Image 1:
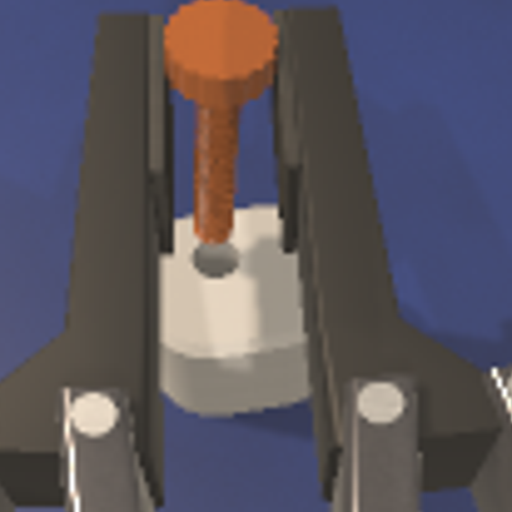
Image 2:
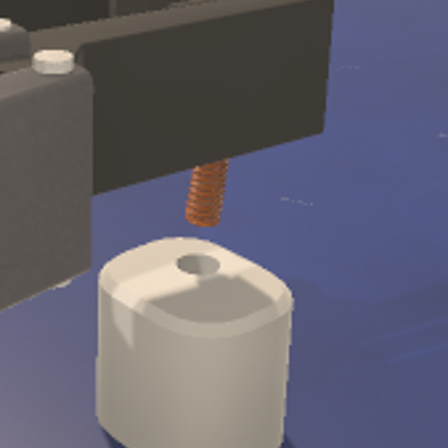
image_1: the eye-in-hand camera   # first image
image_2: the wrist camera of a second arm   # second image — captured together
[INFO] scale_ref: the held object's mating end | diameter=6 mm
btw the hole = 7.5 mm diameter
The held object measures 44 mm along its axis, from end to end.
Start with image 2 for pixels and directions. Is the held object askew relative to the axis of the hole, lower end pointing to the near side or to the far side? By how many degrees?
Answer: 0°
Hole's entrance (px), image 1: [215, 257]
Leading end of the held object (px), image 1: [213, 230]
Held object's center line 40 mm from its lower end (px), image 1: [220, 55]
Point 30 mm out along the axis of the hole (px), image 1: [209, 156]
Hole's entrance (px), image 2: [198, 264]
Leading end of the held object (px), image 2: [202, 219]
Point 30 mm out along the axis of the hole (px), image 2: [205, 97]
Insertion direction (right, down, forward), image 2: [-0.01, 0.94, 0.33]
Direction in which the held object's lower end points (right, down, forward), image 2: [-0.10, 0.94, 0.34]
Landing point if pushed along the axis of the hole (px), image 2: [200, 263]
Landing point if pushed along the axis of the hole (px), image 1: [215, 254]
